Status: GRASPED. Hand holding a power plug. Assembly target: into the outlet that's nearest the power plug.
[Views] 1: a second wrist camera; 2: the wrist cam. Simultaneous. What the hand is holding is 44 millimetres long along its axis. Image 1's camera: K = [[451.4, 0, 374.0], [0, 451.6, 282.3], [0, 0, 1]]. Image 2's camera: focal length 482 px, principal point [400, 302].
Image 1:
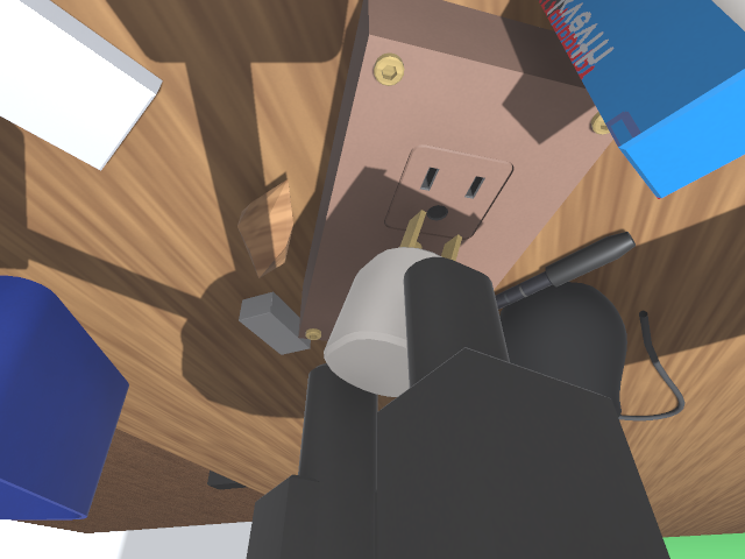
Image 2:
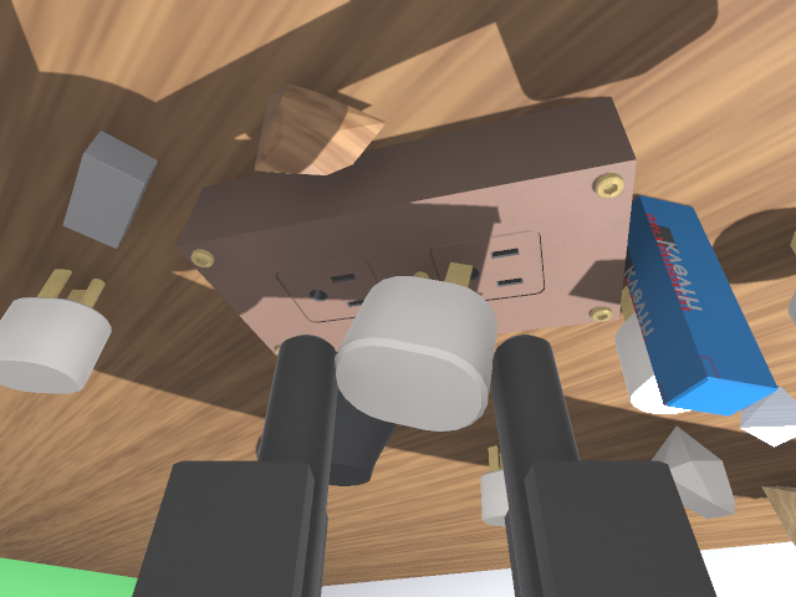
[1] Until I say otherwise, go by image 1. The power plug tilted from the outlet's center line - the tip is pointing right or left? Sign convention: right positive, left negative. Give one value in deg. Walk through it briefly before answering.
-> Tip at [425, 236]
30 mm back along its center line: [397, 321]
If it were straight, that would be at [436, 324]
The difference has a component of 38.5 px left
At about 3.94 px/mm, that's 38.5 / 3.94 = 9.8 mm
Its back end leans asin(9.8 / 30) = 19° that way, so its tip points right
=> 19
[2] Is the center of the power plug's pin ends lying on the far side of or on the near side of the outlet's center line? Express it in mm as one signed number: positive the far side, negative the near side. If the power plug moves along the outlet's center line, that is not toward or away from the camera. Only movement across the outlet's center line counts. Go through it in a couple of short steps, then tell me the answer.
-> Image 1: tip at [425, 236], outlet at [445, 197]
Image 2: tip at [441, 281], outlet at [489, 271]
Let g be the gap along the axis, d the offset away from image 1's camera, and s the offset to the right in image 1
s ≈ -6.8 mm
In image 1 it looks 9.8 mm out along the axis: 0.69 g + 0.72 d + 0.03 s = 9.8
In image 2 it looks -13.8 mm across the axis (right is positive): -0.86 d + 0.51 s = -13.8
Solving: g = 2.0 mm, d = 12.0 mm
=> 12.0
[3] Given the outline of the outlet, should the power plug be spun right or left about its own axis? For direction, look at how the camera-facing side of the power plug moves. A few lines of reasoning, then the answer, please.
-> Across its tip, its midline runs from [406, 223] to [444, 248]
Matched to the outlet, that would run from [403, 226] to [448, 245]
So it's rolled about 16° right
=> Left
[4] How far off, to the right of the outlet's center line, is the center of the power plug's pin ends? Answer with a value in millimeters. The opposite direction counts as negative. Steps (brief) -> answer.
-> Tip at [425, 236], outlet at [445, 197]
Gap along the axis ≈ 1.9 mm
Pushed straight in, it lands at [425, 231]
Its miss has a component of 24.3 px left
Scale that way ≈ 3.59 px/mm
Offset = 24.3 / 3.59 = 6.8 mm
=> -6.8
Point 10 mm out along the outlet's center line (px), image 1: [449, 224]
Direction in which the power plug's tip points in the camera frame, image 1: [0.31, -0.78, 0.54]
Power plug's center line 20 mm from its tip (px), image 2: [428, 323]
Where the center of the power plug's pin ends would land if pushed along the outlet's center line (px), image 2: [441, 276]
